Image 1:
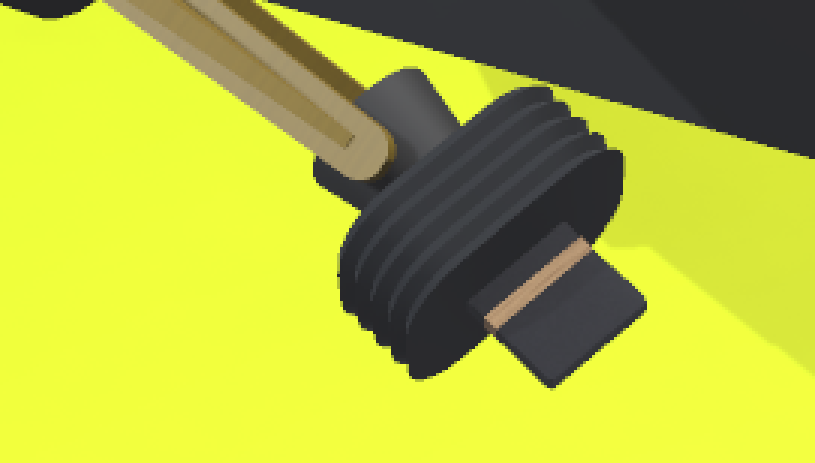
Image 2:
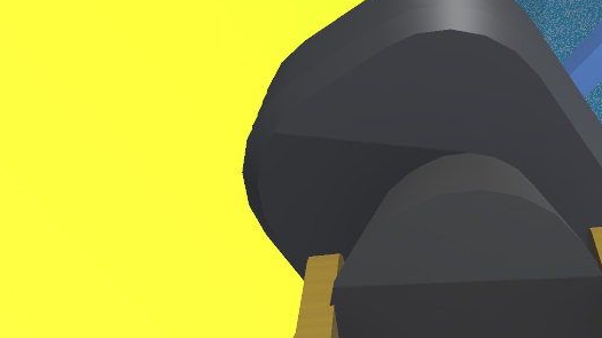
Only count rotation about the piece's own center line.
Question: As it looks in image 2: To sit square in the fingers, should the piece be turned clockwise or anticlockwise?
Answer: Clockwise
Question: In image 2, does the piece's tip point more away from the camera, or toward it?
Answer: Away
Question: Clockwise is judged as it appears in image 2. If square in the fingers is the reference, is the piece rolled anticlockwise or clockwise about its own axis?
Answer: Anticlockwise
